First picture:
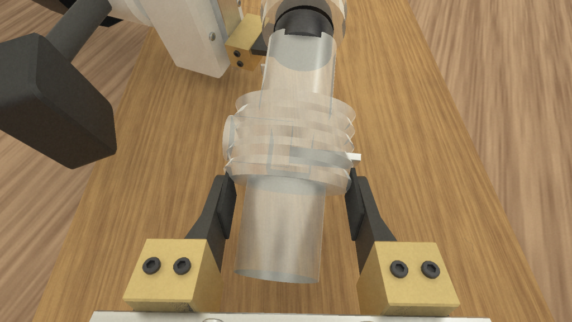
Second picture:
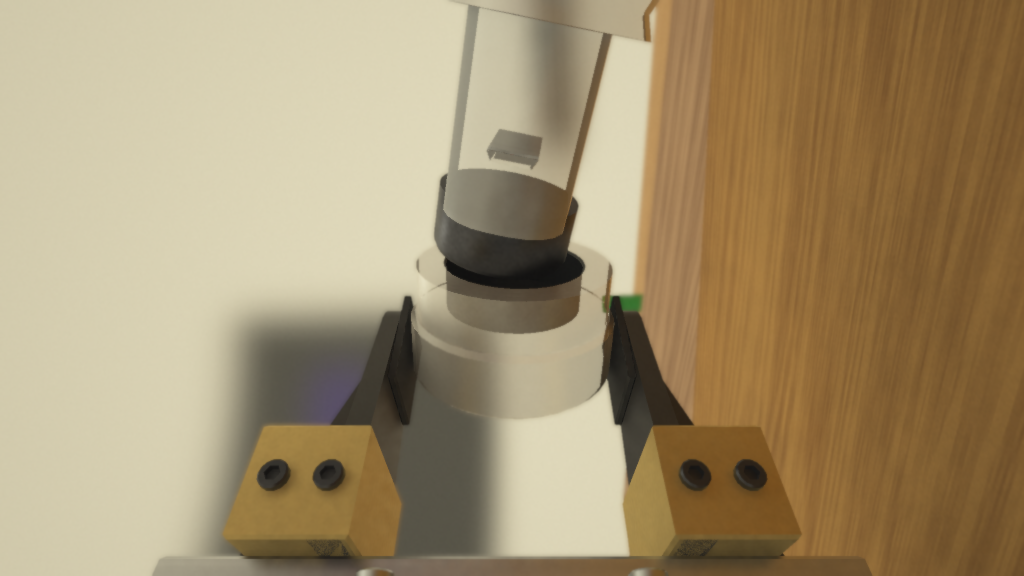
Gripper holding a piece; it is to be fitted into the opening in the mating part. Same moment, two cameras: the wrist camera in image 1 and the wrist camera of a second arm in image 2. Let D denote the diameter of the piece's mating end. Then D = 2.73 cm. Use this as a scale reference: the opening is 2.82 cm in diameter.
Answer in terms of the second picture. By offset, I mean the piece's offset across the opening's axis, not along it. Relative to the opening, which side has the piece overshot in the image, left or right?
Left
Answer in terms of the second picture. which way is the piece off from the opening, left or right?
left
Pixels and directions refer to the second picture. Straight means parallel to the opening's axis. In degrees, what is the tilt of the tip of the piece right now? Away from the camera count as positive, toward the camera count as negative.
+6°
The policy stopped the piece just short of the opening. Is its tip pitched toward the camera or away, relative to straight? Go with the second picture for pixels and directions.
Its tip is pitched away from the camera.
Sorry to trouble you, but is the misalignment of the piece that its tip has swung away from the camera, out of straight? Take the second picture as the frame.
Yes
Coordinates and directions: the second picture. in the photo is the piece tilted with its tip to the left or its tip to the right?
left
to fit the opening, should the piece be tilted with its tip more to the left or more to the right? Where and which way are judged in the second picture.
right
